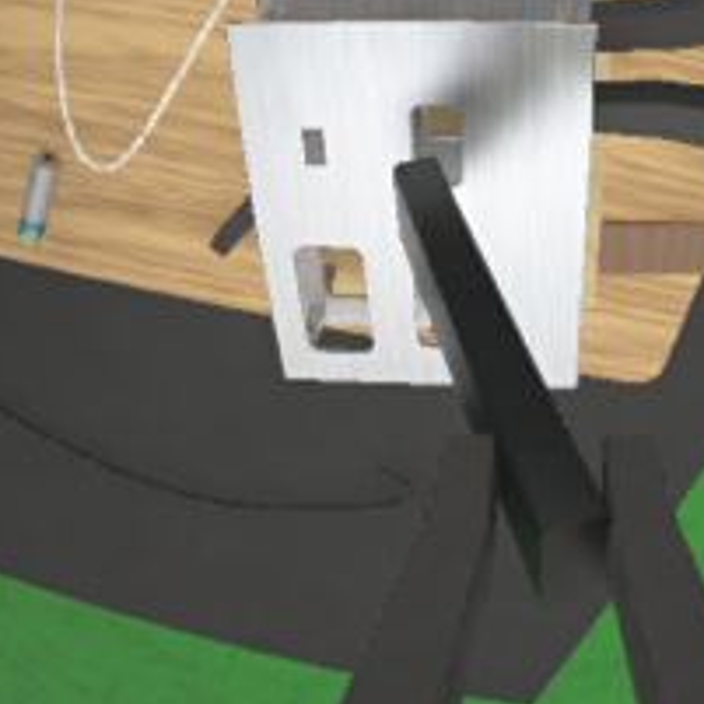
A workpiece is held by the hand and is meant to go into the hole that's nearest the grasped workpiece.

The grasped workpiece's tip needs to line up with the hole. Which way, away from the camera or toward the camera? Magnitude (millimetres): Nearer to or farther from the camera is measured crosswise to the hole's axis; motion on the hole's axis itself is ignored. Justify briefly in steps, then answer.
Tip at (418, 199), hole at (436, 148)
Gap along the axis ≈ 14.9 mm
Pushed straight in, it lands at (426, 164)
Its miss has a component of 17.3 px away from the camera
Scale that way ≈ 3.85 px/mm
Offset = 17.3 / 3.85 = 4.5 mm
=> 4.5 mm toward
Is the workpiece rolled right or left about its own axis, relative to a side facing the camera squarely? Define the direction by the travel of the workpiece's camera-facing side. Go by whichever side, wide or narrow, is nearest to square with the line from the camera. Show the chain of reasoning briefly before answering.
Across its tip, its midline runs from (394, 204) to (441, 195)
Square to the camera, that would run from (396, 209) to (440, 190)
So it's rolled about 14° right
=> right
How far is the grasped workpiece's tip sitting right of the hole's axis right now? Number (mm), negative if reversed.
-1.5
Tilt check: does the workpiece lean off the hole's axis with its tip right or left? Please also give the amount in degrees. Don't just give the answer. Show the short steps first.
Tip at (418, 199)
50 mm back along its center line: (483, 353)
If it were straight, that would be at (385, 359)
The difference has a component of 95.0 px right
At about 5.89 px/mm, that's 95.0 / 5.89 = 16.1 mm
Its rear end leans asin(16.1 / 50) = 19° that way, so its tip points left
=> 19° left
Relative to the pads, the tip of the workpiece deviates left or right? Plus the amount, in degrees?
19° left
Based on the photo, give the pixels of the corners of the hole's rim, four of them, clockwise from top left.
(410, 107), (459, 108), (461, 188), (415, 187)
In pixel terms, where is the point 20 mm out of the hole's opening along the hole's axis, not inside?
(426, 196)
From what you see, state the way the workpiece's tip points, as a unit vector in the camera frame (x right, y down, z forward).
[-0.33, -0.56, 0.76]
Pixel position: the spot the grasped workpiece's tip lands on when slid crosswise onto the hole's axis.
(429, 183)
